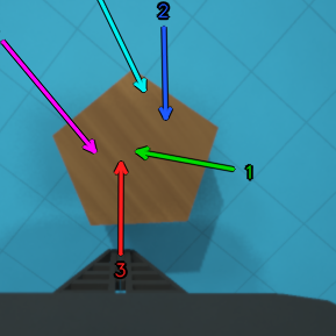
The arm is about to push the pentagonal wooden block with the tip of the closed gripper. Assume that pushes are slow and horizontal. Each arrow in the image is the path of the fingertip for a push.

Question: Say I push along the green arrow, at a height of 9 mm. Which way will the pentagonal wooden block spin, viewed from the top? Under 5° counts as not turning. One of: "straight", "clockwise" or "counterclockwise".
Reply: straight
